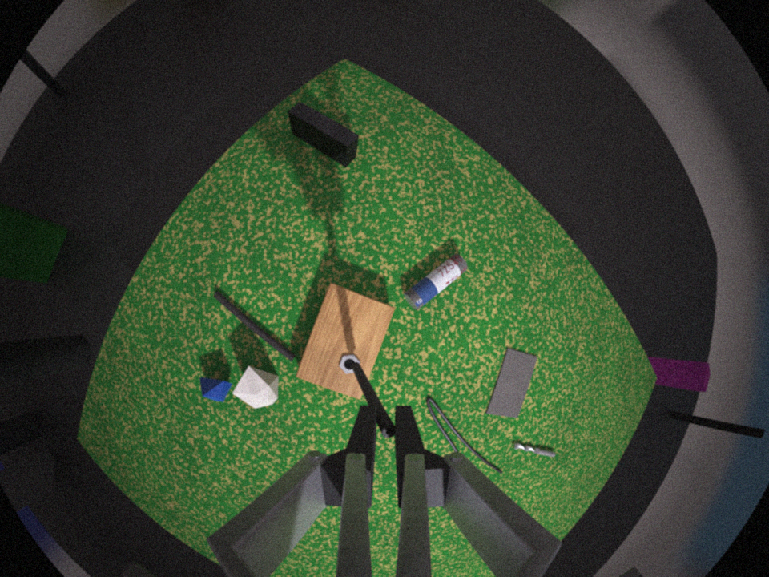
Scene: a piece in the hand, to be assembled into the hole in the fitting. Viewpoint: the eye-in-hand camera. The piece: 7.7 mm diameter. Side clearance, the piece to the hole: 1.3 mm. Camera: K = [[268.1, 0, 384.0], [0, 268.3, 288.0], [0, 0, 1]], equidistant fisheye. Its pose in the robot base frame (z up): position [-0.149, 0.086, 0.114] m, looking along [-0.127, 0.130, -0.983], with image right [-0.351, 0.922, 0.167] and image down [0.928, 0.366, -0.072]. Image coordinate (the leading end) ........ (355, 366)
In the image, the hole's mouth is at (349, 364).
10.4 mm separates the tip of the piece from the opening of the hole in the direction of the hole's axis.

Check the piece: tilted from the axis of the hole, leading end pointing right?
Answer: no

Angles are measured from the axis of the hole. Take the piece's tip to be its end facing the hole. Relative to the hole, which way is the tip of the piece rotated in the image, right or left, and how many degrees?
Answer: Left, 5 degrees

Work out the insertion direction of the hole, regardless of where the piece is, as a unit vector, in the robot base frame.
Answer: [0.00, 0.00, -1.00]

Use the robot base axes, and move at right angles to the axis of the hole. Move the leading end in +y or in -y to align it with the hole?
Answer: -y

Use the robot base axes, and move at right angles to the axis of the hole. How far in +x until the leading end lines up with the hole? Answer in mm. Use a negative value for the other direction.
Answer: 2

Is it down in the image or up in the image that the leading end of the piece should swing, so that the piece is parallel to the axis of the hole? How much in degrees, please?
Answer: down, 6°

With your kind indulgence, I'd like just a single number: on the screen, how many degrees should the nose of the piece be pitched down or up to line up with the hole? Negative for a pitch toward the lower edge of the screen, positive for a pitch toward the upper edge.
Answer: -6°

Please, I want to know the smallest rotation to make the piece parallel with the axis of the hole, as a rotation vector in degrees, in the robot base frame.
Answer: [7, -4, 0]

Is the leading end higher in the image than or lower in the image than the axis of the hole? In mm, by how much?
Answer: 0 mm

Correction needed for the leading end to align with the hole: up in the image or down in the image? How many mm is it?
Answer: 0 mm
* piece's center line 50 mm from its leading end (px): (367, 389)
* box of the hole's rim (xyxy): [343, 358, 355, 369]
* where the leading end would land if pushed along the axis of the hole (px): (355, 363)
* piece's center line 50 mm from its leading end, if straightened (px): (360, 382)
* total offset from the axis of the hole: 5 mm
